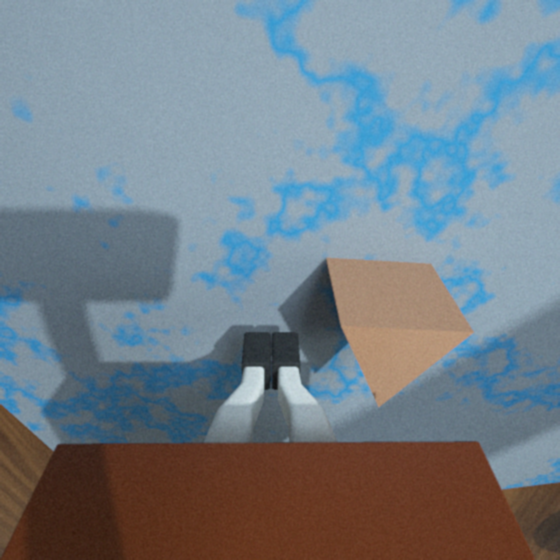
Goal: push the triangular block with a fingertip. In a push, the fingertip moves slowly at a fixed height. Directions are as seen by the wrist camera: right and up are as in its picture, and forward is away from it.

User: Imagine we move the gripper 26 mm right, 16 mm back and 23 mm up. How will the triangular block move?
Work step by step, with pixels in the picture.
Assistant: The push goes from [271, 344] to [352, 281].
In the picture, it goes mostly right.
The center of mass is at [383, 318]. Projected to the push's height, it's at [379, 310].
The push's line passes above the center of mass.
Pushing right, above the center of mass, turns it clockwise.
Answer: It slides, and turns clockwise by about 45° (seen from above).

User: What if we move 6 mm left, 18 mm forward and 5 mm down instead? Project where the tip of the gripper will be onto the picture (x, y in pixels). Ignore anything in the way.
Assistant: [258, 349]

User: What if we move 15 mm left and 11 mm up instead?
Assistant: [231, 313]
